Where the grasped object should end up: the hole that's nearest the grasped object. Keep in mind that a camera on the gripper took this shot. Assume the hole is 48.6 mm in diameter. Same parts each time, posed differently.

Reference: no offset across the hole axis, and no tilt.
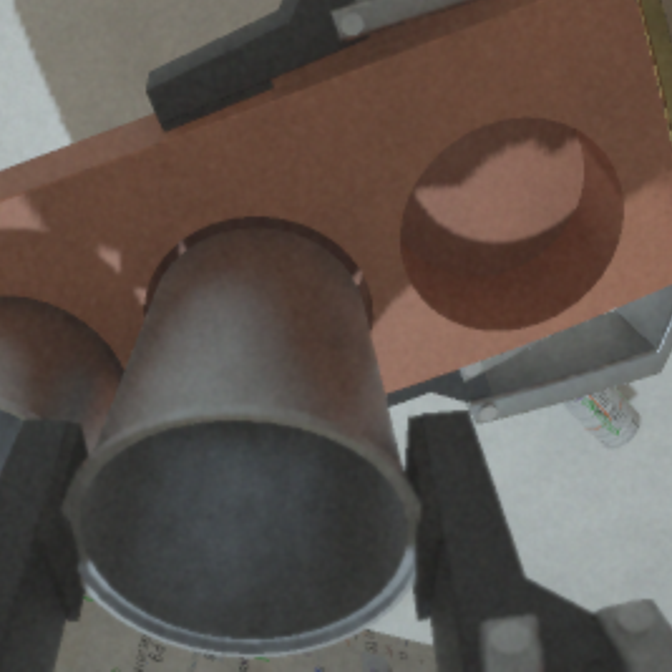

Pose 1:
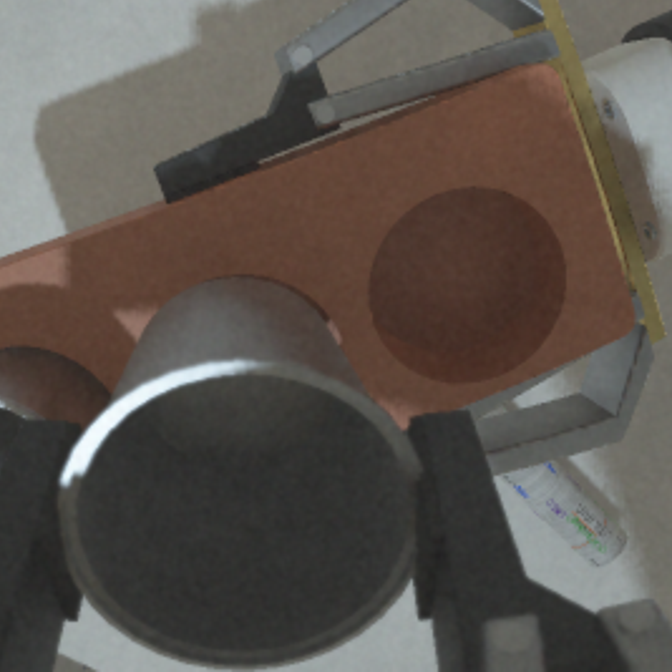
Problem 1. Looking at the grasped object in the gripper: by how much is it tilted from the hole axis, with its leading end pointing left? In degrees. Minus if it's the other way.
5
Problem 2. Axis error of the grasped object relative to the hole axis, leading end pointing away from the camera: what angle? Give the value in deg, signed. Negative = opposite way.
1
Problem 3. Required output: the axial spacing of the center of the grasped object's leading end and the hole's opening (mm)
20.0 mm

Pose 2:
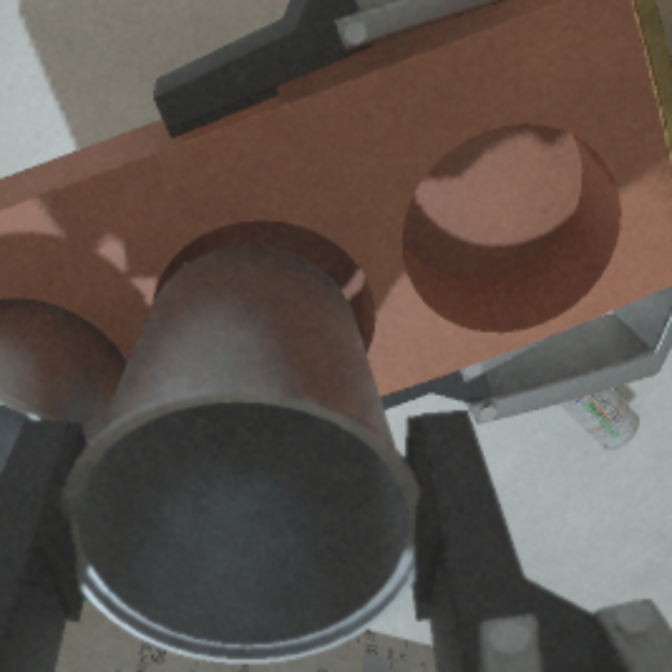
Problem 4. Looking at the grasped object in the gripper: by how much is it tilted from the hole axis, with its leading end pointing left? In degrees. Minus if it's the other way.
1
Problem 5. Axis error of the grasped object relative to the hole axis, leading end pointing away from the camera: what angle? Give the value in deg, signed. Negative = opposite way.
5
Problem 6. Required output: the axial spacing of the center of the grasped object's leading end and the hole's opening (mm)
5.0 mm

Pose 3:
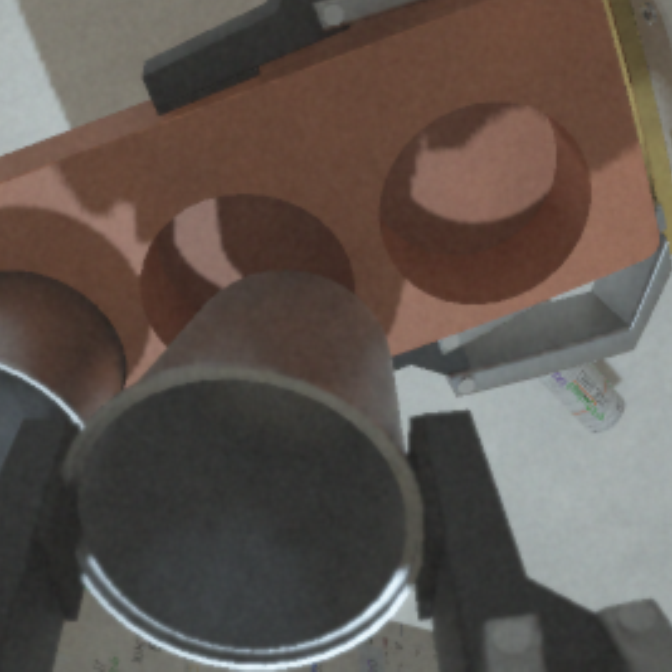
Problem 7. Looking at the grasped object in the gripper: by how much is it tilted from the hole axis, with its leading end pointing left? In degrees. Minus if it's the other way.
-7
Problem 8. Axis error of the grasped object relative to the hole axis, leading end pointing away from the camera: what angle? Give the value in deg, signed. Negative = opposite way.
12
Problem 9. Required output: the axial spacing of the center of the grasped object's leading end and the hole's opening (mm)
16.0 mm

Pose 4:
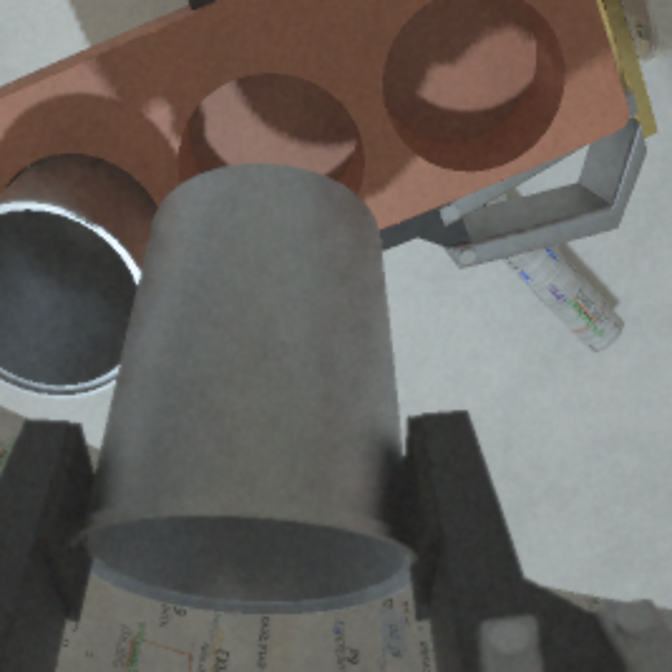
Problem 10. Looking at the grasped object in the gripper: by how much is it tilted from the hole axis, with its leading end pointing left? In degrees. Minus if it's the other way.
0
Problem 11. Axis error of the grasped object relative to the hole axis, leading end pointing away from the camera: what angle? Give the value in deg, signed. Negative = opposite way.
-25
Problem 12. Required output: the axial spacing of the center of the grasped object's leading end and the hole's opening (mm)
55.1 mm
